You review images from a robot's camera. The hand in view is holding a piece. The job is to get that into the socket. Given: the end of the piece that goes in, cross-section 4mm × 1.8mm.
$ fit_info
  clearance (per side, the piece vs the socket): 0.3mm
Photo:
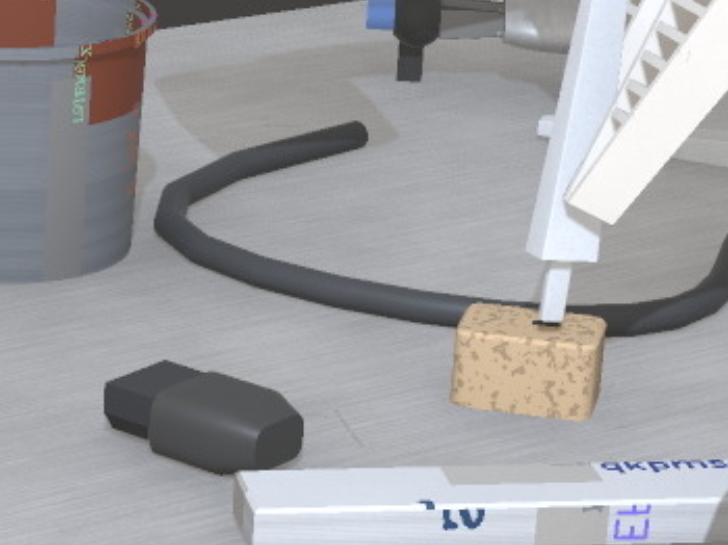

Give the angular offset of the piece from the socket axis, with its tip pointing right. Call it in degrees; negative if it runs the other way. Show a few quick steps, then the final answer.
Tip at [550, 319]
30 mm back along its center line: [581, 135]
If it were straight, that would be at [567, 138]
The difference has a component of 14.3 px right
At about 6.49 px/mm, that's 14.3 / 6.49 = 2.2 mm
Its tail end leans asin(2.2 / 30) = 4° that way, so its tip points left
=> -4

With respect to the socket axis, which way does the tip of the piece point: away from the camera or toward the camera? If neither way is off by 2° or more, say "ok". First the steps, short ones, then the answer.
If it were straight, the piece would be seen about 71° from end-on
It's seen about 77° from end-on
Its tail end leans 77 - 71 = 6° away from the camera, so its tip points toward the camera
=> Toward

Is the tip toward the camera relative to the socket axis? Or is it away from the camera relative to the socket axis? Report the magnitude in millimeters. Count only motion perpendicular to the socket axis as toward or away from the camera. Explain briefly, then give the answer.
Tip at [550, 319], socket at [546, 323]
Gap along the axis ≈ 2.6 mm
Pushed straight in, it lands at [548, 335]
Its miss has a component of 11.6 px toward the camera
Scale that way ≈ 2.04 px/mm
Offset = 11.6 / 2.04 = 5.7 mm
=> 5.7 mm toward

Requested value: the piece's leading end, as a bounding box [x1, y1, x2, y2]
[538, 318, 562, 321]

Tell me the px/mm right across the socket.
6.3

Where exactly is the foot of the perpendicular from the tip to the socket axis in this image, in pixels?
[547, 308]
